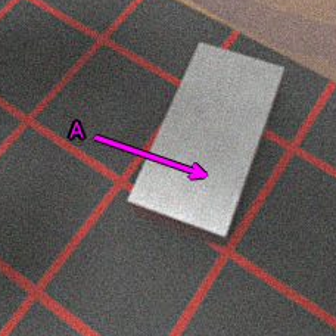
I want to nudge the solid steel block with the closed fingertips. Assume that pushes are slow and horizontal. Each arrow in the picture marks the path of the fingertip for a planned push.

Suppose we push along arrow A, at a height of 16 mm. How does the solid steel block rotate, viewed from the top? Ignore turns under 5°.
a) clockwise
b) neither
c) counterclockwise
c
